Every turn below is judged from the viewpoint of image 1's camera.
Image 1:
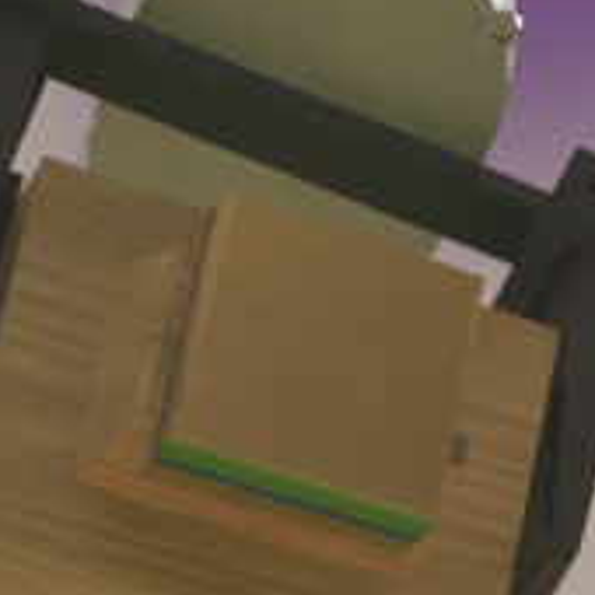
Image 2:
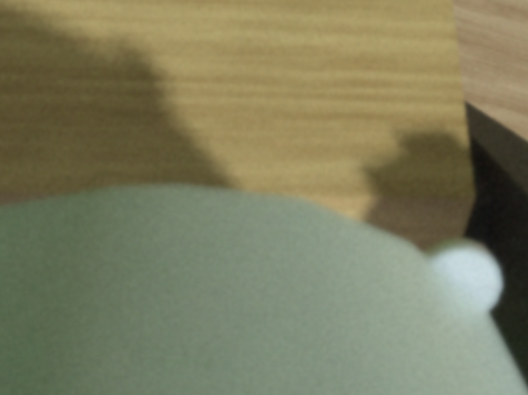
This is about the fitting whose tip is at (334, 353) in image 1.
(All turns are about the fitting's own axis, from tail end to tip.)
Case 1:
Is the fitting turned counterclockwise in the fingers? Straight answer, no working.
yes
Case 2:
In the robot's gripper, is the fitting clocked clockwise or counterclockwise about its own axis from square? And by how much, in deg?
4° counterclockwise
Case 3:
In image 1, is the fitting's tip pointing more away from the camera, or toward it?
toward
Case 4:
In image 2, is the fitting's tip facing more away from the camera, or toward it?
away
